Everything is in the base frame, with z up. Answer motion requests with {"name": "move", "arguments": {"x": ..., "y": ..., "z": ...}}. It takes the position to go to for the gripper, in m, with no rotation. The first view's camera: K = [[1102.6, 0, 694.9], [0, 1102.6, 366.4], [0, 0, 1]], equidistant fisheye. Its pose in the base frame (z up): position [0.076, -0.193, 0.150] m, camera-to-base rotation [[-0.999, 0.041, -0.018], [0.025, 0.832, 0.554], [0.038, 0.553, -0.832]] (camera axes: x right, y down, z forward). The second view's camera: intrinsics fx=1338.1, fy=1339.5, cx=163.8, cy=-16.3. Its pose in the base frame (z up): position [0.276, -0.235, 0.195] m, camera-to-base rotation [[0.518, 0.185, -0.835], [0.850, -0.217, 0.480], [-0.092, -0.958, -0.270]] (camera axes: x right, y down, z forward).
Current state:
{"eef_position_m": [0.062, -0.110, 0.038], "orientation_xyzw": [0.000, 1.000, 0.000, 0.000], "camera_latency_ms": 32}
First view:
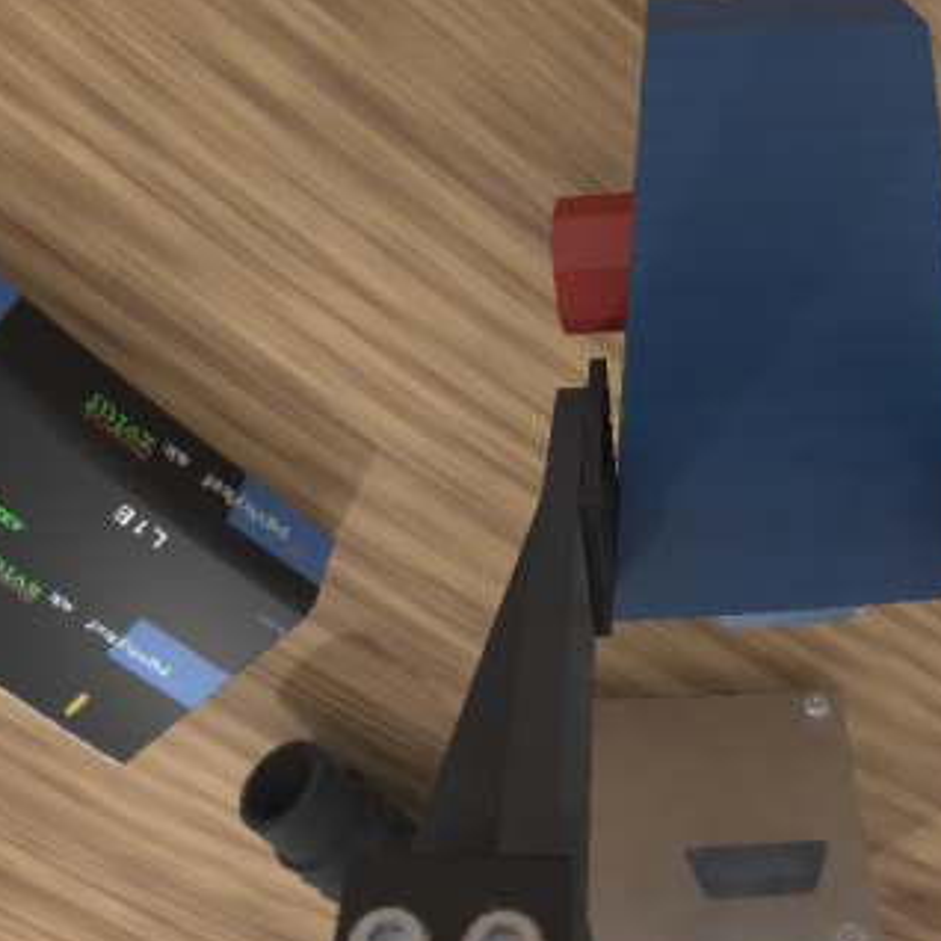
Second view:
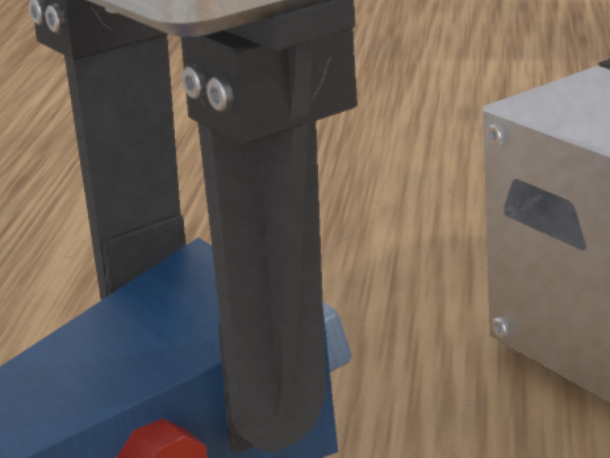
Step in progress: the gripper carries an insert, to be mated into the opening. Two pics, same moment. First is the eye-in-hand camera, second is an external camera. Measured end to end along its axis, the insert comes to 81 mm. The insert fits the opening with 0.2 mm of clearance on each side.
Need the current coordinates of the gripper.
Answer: [0.062, -0.110, 0.038]

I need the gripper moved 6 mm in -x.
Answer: {"name": "move", "arguments": {"x": 0.056, "y": -0.110, "z": 0.038}}

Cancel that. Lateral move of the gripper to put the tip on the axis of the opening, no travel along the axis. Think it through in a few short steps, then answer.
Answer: Now at [0.062, -0.110, 0.038]
Move by [0.003, 0.000, 0.004]
x: 0.062 + 0.003 = 0.065
y: -0.110 + 0.000 = -0.110
z: 0.038 + 0.004 = 0.042
=> {"name": "move", "arguments": {"x": 0.065, "y": -0.110, "z": 0.042}}
